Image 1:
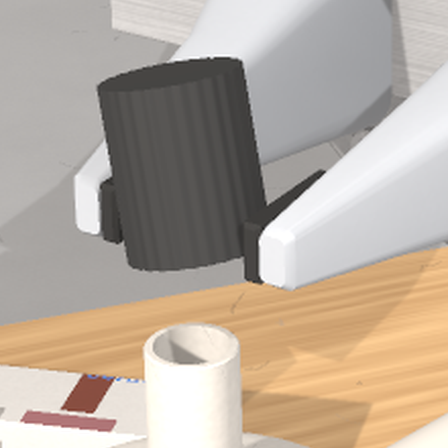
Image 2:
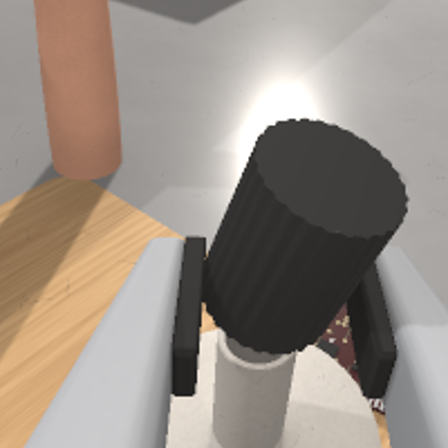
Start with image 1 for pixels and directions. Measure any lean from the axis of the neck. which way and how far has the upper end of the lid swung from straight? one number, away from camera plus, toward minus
+14°
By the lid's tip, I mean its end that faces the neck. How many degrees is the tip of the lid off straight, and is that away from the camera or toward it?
14°, toward the camera
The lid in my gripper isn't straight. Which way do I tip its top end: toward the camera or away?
Toward the camera.
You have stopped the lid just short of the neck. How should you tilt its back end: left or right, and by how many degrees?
Right, 8°
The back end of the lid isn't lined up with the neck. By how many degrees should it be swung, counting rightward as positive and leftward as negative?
+8°
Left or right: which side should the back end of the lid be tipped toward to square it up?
Right
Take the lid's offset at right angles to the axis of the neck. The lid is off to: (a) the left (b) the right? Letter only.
b
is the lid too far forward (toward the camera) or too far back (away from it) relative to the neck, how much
too far back, 1.9 mm
